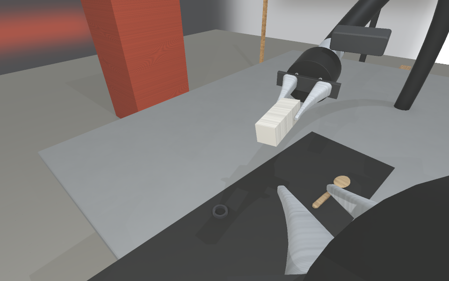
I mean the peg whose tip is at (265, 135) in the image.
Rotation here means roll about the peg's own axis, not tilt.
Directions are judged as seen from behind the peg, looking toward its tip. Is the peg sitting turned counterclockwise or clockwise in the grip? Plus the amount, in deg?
clockwise, 9°
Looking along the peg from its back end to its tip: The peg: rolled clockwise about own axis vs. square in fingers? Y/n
yes
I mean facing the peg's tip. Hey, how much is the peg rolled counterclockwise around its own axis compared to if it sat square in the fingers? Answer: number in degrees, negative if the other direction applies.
9
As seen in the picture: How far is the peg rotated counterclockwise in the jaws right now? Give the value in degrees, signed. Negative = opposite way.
9
